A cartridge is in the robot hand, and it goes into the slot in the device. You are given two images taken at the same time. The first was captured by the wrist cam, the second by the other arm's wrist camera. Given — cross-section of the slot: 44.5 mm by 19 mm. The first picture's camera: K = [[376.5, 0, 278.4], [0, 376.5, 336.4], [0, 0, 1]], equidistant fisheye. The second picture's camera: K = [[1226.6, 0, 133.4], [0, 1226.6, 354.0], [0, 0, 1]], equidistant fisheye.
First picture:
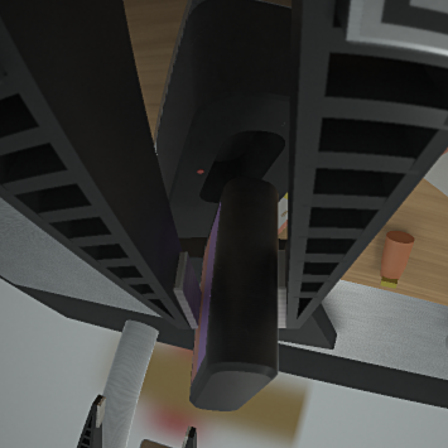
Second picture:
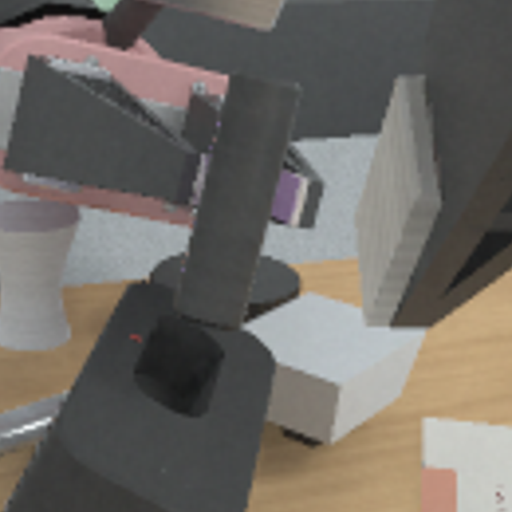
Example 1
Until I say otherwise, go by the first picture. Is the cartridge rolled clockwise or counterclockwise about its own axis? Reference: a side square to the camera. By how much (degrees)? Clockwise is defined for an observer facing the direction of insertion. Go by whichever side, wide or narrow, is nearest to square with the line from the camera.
clockwise, 11 degrees
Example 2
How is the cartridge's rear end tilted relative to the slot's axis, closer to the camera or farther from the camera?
closer
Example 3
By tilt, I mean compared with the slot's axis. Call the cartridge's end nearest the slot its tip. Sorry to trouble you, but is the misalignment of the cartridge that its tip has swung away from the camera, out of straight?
Yes
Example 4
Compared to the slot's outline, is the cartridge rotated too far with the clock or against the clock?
against
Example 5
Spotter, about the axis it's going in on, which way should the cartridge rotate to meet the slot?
Clockwise
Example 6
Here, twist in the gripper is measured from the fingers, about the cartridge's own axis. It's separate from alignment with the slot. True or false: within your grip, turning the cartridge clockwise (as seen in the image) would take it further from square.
True
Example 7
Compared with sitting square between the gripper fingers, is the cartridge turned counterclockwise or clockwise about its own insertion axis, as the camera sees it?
Clockwise
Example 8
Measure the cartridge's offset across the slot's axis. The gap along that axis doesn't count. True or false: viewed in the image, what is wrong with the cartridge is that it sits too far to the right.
False
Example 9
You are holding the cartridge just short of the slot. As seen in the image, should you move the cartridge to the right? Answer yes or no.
Yes
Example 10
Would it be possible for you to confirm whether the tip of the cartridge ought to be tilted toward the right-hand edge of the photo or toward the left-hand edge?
It ought to be tilted toward the left-hand edge.
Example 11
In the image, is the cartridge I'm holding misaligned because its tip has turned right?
Yes
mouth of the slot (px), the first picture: x=238, y=171
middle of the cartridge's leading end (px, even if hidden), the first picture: x=238, y=221
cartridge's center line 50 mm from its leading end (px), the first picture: x=227, y=378
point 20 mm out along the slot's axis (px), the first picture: x=246, y=228
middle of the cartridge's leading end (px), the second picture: x=207, y=309
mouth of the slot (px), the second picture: x=180, y=363
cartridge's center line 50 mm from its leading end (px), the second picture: x=261, y=94
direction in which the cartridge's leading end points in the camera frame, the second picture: [-0.23, 0.95, 0.23]
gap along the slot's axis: 16.5 mm
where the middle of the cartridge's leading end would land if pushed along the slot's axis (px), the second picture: x=173, y=365
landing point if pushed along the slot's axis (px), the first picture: x=231, y=176
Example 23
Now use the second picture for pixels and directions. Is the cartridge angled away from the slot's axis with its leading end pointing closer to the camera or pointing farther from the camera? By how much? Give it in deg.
closer, 13 degrees
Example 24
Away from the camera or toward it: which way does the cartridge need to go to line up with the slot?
away
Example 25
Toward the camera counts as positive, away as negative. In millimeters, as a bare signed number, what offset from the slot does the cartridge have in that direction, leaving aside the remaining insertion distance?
2.9
